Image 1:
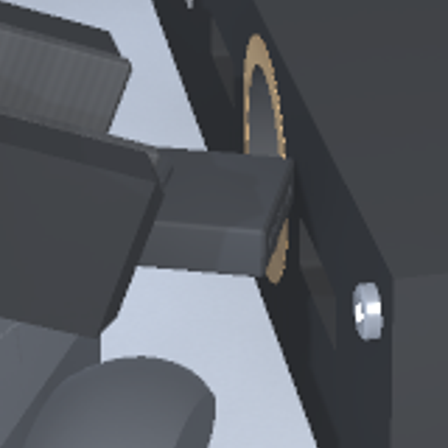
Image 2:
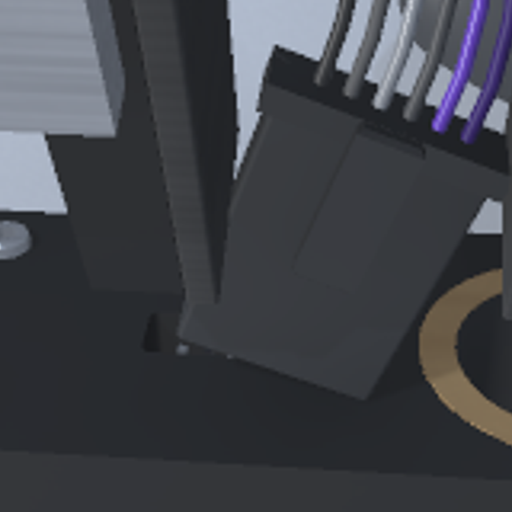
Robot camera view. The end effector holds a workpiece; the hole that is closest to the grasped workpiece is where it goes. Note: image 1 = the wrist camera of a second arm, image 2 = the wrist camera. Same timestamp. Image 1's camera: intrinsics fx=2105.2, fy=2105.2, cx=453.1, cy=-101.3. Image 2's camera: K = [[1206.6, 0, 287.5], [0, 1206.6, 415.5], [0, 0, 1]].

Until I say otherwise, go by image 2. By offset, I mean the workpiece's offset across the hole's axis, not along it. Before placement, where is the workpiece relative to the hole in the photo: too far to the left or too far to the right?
It's too far to the right.
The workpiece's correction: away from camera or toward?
Away from the camera.
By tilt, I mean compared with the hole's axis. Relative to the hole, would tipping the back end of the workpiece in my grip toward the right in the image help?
No
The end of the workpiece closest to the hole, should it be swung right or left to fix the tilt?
It should be swung right.
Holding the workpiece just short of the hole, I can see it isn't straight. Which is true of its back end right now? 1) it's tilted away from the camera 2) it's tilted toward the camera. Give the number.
2
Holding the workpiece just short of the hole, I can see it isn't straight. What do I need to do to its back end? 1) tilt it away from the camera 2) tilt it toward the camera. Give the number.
1
